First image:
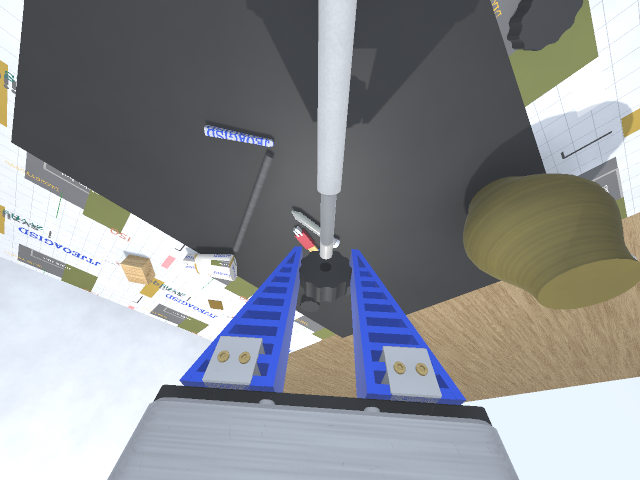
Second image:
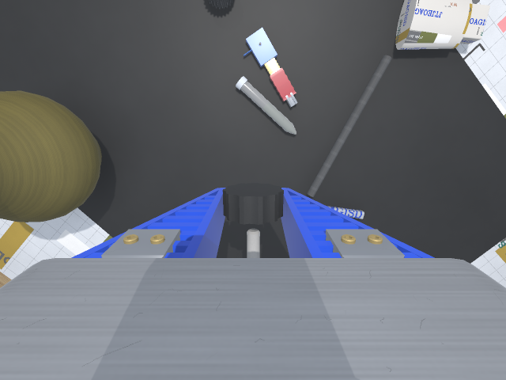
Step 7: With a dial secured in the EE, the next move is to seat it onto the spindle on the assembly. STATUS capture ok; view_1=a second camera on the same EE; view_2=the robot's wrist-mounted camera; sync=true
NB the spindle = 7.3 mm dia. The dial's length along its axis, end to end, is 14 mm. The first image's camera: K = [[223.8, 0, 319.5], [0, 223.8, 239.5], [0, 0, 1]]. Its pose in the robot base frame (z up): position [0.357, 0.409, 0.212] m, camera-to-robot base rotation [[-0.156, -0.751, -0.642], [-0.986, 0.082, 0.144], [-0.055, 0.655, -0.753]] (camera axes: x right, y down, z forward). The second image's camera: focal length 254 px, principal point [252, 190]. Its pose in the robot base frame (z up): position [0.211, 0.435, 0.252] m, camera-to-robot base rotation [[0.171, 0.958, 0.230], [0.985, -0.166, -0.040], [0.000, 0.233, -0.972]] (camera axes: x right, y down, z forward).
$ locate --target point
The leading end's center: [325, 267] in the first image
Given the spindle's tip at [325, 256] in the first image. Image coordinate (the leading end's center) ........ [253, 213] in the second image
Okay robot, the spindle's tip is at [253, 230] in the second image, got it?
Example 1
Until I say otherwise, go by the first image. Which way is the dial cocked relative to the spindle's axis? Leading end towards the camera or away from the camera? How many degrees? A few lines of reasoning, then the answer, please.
Leading end at [325, 267]
10 mm back along its center line: [325, 277]
If it were straight, that would be at [325, 277]
The difference has a component of 0.0 px towards the camera
At about 1.21 px/mm, that's 0.0 / 1.21 = 0.0 mm
Its tail end leans asin(0.0 / 10) = 0° that way
Final answer: 0 deg
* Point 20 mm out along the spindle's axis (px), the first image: [324, 277]
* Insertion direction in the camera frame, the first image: [0.02, -0.75, -0.66]
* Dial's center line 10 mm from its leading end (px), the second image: [253, 196]
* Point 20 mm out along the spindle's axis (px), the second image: [253, 195]
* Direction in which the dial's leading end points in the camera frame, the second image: [0.00, 0.97, 0.23]
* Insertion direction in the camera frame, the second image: [0.00, 0.97, 0.23]
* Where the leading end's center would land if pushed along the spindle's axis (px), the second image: [253, 230]
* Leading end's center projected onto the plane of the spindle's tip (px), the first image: [326, 256]
